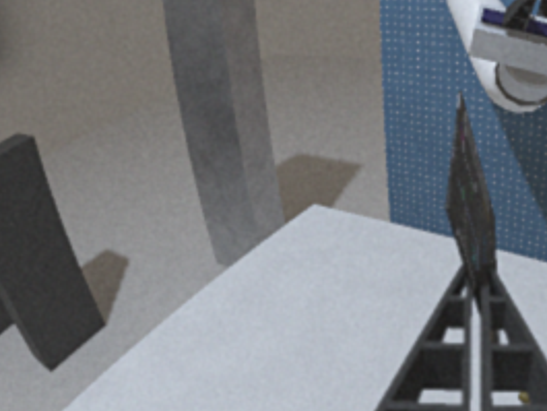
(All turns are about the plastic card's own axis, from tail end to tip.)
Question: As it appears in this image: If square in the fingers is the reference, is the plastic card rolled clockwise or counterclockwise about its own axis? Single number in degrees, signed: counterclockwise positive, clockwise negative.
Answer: 15.5
